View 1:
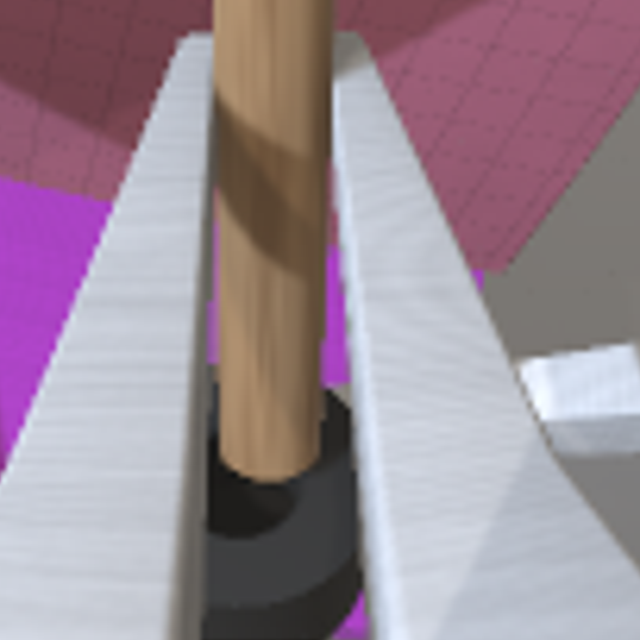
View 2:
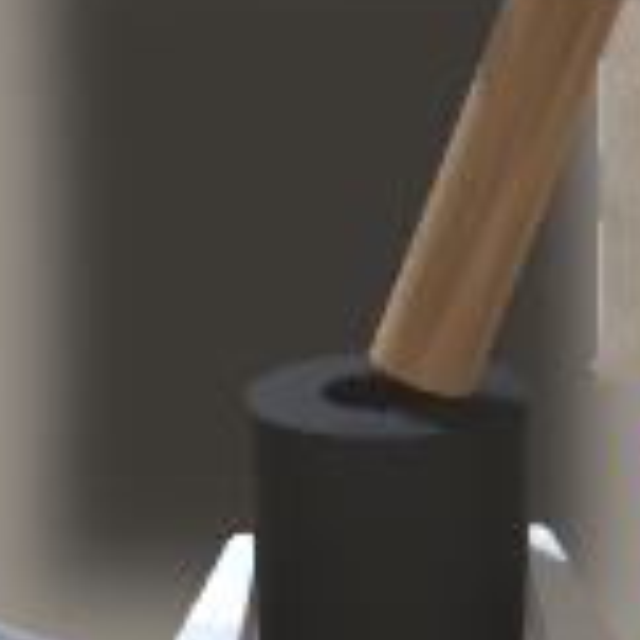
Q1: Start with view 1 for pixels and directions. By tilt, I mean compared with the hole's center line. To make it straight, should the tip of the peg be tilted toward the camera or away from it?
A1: The tip should be tilted 22° away from the camera.
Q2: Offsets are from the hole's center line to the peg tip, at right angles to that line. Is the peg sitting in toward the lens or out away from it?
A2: out
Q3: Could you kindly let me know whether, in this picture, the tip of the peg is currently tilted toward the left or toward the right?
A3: The tip is tilted toward the left.
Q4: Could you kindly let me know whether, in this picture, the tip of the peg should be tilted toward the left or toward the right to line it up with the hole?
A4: The tip should be tilted toward the right.
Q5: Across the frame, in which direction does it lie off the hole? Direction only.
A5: right
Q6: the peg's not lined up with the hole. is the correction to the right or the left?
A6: to the left
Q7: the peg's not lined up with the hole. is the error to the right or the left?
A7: to the right
